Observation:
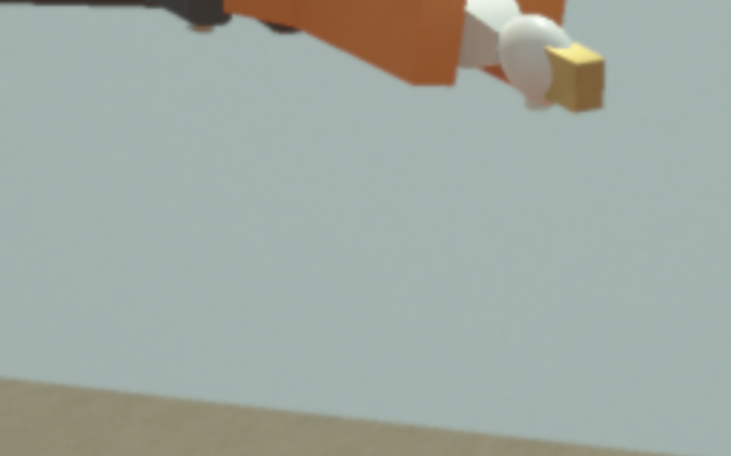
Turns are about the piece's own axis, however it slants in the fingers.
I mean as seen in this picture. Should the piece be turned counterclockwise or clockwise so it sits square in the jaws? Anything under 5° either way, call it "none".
Clockwise
